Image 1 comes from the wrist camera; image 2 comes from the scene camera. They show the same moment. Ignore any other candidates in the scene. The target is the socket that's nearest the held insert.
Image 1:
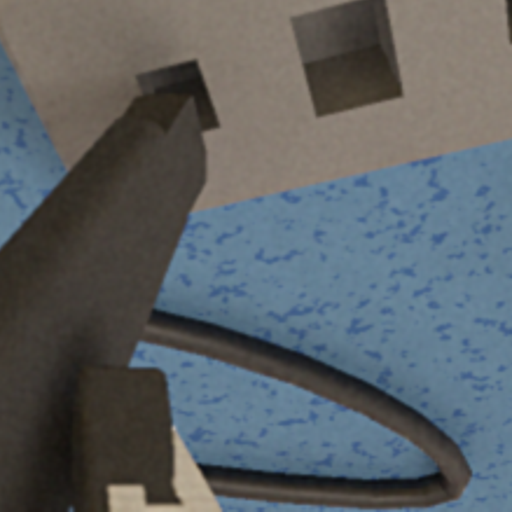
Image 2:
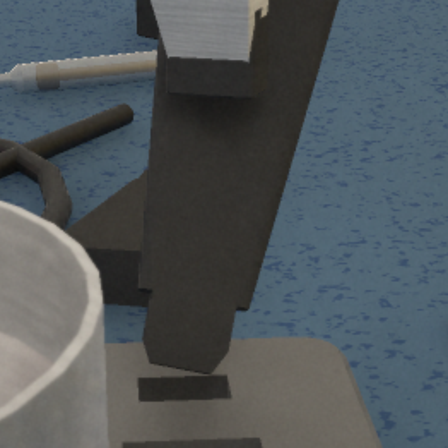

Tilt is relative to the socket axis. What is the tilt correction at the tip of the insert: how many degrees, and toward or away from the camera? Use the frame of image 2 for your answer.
28° away from the camera

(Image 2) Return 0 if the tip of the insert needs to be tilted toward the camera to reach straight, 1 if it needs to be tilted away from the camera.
1

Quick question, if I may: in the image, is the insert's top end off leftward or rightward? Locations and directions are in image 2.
It is off 11° rightward.

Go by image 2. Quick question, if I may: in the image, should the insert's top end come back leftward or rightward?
It should come back 11° leftward.

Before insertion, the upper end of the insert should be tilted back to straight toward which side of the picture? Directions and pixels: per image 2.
Left
